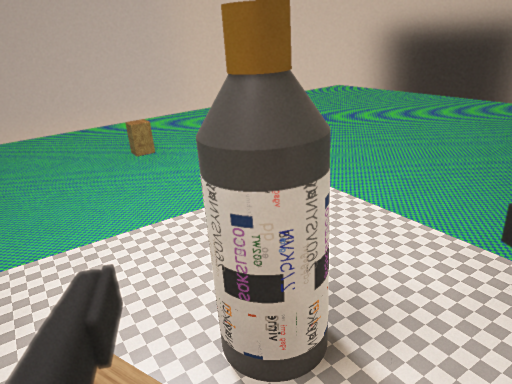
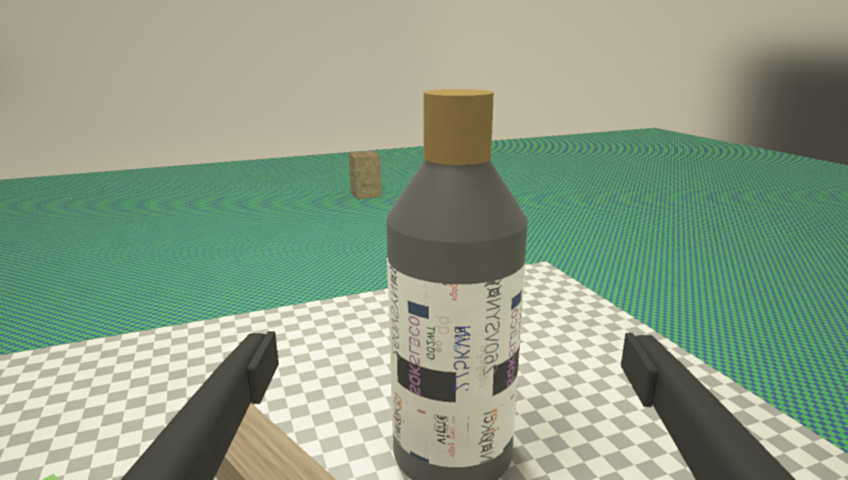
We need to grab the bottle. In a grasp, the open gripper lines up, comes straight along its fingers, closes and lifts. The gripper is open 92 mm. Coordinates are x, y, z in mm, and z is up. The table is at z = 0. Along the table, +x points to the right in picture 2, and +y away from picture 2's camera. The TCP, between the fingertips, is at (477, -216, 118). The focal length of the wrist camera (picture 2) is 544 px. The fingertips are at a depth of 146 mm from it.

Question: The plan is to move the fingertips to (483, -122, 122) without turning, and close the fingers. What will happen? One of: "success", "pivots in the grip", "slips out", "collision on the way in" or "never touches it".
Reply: success
